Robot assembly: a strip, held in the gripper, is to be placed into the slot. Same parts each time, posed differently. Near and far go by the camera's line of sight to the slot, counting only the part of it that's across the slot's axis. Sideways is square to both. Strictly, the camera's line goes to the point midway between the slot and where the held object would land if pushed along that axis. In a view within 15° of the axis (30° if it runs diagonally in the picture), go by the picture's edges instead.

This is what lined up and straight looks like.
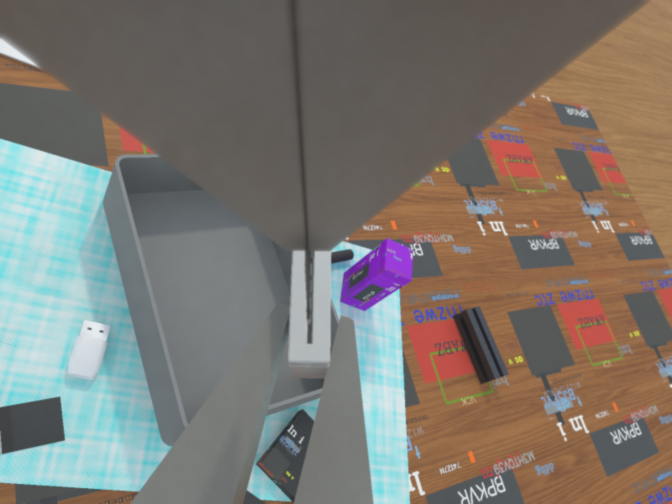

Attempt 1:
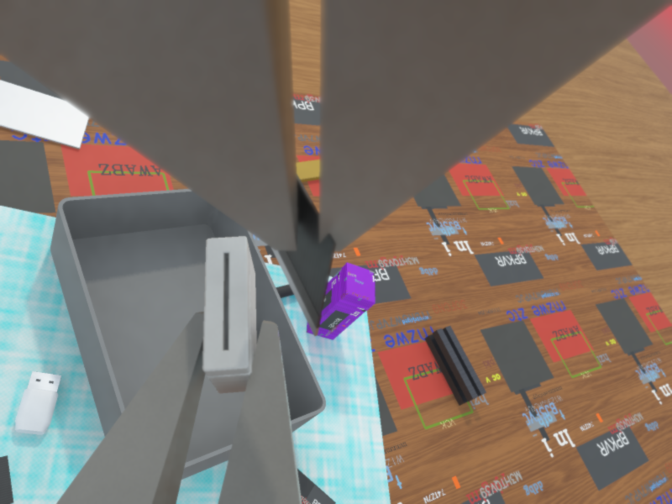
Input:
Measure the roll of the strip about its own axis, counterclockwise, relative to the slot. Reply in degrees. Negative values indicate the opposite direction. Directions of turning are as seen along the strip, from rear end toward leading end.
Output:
20
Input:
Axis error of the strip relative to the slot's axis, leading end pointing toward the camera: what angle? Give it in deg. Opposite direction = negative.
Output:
5
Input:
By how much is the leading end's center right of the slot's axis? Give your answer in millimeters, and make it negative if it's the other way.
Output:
17
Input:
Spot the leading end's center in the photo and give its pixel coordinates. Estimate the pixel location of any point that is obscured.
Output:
[293, 288]
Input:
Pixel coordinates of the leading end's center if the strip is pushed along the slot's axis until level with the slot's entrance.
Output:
[294, 305]
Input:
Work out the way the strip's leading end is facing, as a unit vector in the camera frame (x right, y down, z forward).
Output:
[-0.12, 0.56, 0.82]

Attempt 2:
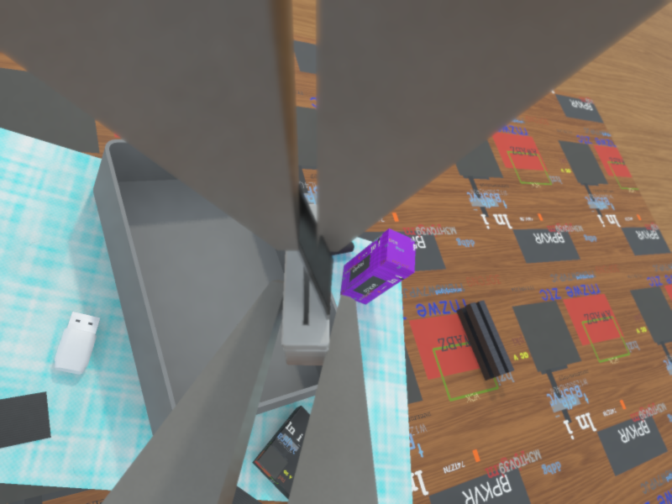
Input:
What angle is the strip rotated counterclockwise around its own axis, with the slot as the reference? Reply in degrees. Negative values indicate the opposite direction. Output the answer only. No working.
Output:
23
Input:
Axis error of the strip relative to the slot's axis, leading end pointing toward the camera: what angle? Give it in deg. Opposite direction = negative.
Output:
0
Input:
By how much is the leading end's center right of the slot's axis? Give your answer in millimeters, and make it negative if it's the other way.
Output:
0
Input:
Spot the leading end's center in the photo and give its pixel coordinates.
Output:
[307, 270]
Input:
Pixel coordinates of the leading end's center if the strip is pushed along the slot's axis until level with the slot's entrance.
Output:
[307, 271]
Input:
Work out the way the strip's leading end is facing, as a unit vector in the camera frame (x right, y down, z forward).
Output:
[-0.03, 0.40, 0.92]

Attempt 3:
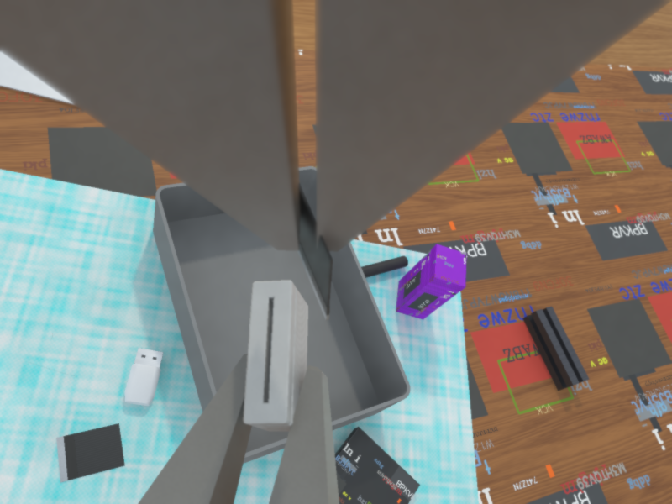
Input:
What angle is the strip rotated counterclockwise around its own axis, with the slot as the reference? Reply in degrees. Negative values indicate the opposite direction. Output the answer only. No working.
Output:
22
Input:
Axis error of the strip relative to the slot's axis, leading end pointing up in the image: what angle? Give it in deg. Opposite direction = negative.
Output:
-1
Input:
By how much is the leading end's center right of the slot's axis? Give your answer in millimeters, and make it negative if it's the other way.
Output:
13
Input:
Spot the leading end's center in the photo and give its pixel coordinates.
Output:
[307, 270]
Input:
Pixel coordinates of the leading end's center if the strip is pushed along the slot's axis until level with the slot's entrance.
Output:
[316, 287]
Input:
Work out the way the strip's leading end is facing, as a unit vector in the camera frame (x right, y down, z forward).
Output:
[-0.03, 0.40, 0.92]

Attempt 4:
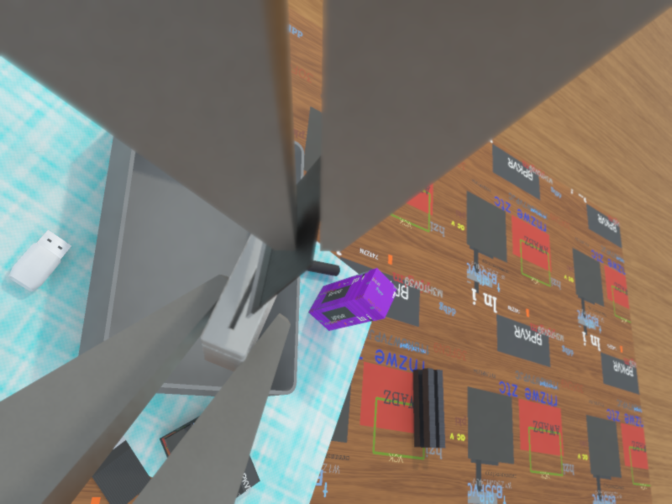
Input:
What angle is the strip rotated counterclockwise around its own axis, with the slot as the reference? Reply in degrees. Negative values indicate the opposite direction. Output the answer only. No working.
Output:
11
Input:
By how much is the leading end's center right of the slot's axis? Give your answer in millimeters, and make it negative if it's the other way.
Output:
1
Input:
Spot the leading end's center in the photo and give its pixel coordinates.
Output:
[258, 265]
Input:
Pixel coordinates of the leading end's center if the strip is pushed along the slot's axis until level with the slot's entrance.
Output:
[258, 270]
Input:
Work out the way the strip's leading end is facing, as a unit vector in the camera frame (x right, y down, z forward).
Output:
[-0.44, 0.35, 0.83]

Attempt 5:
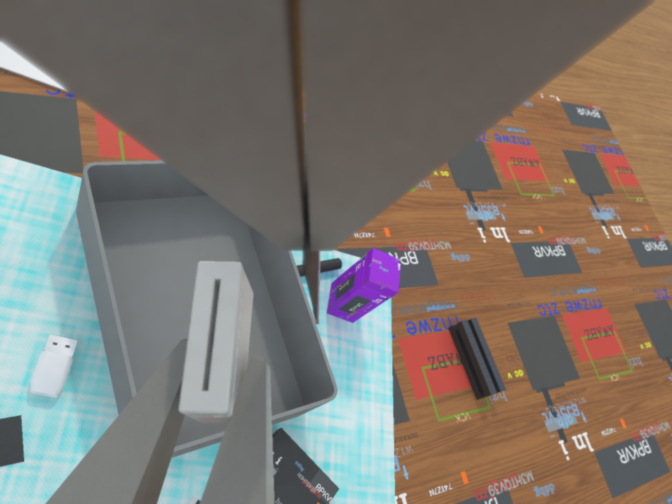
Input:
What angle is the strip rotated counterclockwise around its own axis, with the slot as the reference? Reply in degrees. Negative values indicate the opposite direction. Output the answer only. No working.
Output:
1
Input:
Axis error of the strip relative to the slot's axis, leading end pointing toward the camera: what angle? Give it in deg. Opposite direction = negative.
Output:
1
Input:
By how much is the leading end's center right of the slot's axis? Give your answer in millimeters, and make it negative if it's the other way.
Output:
30
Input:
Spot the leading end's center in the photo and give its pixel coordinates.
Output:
[318, 270]
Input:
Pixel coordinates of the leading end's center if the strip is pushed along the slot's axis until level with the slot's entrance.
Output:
[318, 275]
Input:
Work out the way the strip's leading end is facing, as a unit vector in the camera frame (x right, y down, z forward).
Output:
[0.03, 0.40, 0.92]

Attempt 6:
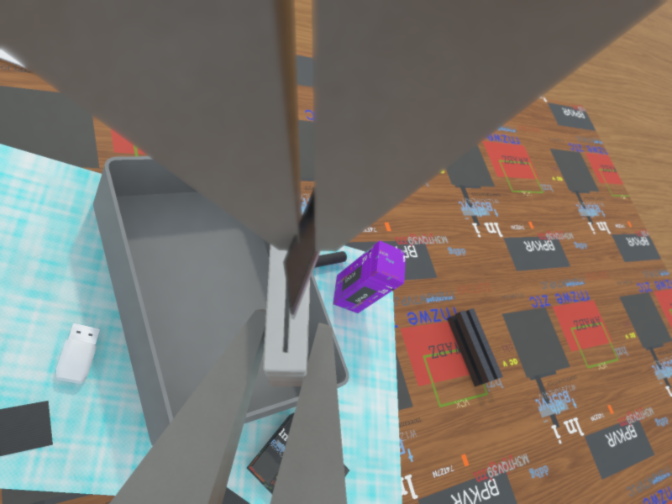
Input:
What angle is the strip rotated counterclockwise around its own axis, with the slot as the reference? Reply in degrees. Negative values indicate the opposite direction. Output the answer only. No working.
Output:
-19
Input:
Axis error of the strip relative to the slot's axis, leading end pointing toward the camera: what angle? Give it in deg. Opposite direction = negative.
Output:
-1
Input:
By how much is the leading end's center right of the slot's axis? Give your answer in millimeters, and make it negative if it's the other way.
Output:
7
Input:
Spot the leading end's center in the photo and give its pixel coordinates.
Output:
[312, 269]
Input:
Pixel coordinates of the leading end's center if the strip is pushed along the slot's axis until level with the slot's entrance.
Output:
[312, 291]
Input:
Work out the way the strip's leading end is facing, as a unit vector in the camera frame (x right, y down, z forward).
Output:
[-0.03, 0.38, 0.92]

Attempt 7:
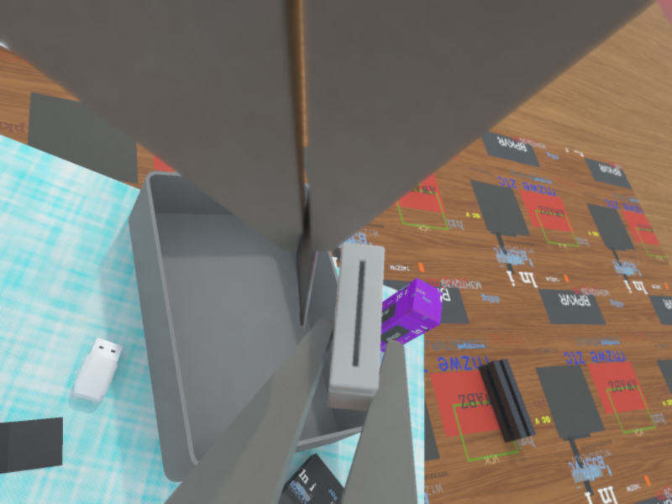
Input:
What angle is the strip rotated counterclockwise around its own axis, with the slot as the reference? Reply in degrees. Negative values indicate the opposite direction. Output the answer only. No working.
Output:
-3
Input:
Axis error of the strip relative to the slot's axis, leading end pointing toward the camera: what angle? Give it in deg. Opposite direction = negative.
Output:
1
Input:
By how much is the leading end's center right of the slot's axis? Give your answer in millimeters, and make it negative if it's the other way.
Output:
-12
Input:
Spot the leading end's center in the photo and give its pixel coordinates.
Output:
[311, 280]
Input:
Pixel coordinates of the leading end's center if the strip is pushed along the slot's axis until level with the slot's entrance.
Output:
[311, 283]
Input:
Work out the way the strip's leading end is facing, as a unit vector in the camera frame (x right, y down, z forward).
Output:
[-0.03, 0.49, 0.87]
